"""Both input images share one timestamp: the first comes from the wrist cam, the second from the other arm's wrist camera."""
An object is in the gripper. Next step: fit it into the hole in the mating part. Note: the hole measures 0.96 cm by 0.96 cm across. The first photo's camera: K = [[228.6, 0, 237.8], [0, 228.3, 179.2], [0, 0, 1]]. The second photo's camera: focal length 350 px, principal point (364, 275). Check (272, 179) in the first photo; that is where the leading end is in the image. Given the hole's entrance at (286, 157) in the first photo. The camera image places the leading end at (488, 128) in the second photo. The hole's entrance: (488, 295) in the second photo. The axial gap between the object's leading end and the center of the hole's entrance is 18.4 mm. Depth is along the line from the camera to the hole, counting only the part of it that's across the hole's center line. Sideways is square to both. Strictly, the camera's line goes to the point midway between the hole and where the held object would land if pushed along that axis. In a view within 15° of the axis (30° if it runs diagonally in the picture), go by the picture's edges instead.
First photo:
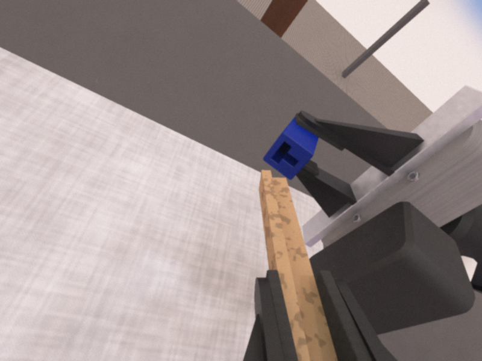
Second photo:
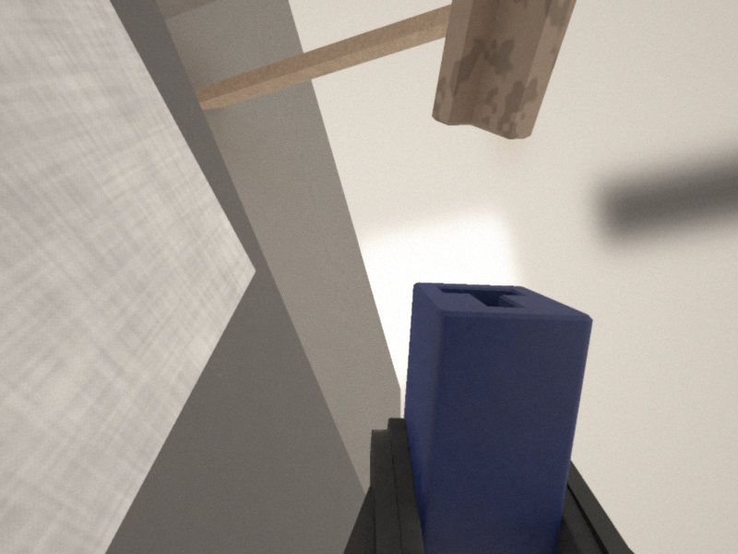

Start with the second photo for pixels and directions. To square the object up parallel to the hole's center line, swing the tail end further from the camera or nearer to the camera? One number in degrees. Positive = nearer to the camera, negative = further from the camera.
-24
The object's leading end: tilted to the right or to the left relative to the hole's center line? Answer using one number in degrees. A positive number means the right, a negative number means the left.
-10
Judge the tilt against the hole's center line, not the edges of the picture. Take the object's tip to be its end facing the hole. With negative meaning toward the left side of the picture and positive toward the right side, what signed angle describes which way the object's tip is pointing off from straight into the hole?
-10°
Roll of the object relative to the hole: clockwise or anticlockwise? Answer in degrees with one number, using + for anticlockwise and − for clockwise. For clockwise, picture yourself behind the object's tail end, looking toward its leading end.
26
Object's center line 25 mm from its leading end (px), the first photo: (284, 239)
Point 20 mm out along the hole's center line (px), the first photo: (274, 178)
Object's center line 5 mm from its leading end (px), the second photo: (502, 75)
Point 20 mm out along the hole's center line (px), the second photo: (508, 113)
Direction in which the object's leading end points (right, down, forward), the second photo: [-0.08, 0.81, 0.58]
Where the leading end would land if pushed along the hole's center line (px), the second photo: (472, 295)
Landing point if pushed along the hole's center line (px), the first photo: (283, 160)
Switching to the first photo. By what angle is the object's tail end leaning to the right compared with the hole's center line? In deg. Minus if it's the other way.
25
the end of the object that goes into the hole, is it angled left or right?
left
